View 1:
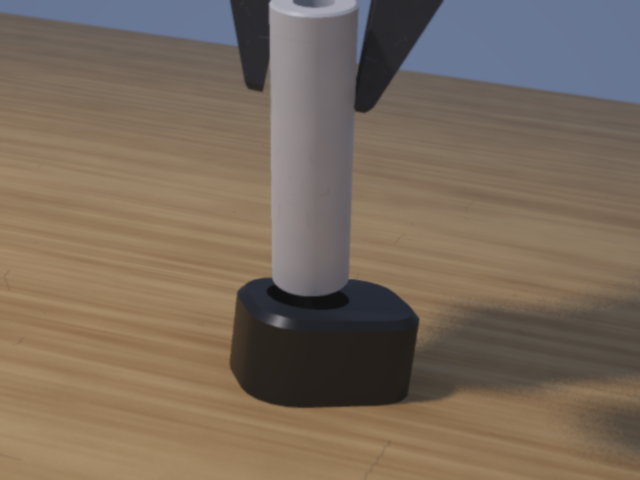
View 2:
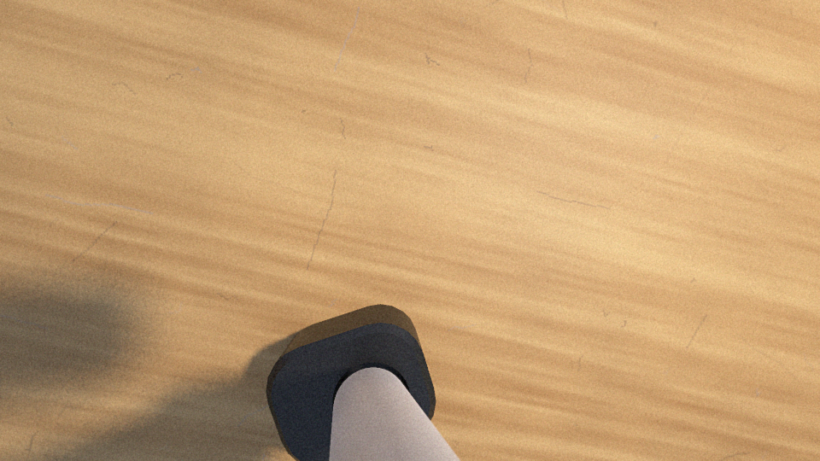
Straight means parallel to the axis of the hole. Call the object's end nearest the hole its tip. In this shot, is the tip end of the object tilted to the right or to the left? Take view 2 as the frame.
It's tilted to the left.
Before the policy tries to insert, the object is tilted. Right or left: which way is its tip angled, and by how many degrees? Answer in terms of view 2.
Left, 5 degrees
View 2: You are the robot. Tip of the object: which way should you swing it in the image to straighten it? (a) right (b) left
a
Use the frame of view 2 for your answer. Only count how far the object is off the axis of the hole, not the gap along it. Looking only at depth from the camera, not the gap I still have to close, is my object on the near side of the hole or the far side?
It's on the near side.
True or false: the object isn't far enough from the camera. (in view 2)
True
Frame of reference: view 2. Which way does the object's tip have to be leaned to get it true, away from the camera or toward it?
Toward
